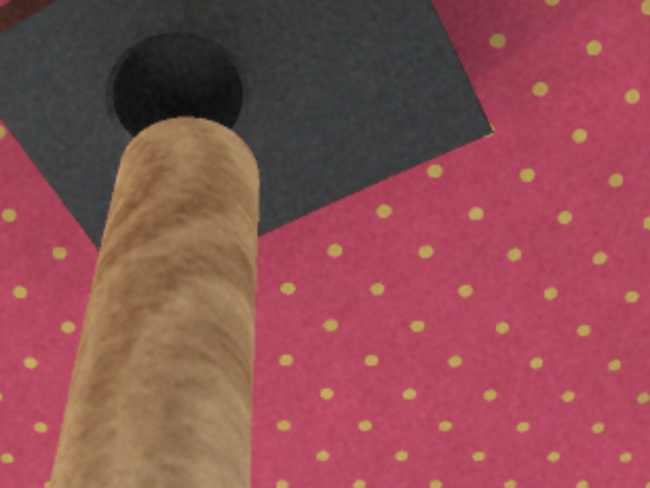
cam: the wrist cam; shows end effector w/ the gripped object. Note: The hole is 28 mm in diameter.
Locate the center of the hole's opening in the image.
(177, 99)
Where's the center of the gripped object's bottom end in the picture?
(189, 173)
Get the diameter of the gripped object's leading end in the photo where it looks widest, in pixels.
119 px
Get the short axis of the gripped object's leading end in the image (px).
101 px
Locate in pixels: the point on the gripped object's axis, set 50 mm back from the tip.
(169, 330)
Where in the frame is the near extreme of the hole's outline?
(183, 39)
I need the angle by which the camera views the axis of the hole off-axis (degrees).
24°
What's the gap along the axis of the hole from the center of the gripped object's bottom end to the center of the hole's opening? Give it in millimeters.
27 mm
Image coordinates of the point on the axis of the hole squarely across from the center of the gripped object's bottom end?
(171, 154)
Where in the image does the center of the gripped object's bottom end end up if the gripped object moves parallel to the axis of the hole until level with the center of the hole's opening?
(193, 117)
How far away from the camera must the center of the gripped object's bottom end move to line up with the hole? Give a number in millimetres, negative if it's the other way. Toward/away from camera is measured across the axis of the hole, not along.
-4
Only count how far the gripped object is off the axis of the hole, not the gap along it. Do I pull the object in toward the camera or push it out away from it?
Pull it in toward the camera, 4 mm.
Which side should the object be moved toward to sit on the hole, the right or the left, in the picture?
left
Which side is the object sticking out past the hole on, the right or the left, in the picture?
right
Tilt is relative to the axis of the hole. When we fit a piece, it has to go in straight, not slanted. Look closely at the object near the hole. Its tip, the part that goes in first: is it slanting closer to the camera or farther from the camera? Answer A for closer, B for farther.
A
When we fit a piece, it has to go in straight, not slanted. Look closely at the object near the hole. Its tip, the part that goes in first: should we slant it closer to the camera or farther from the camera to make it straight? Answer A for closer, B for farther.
B
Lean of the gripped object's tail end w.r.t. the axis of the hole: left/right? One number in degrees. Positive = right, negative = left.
-1
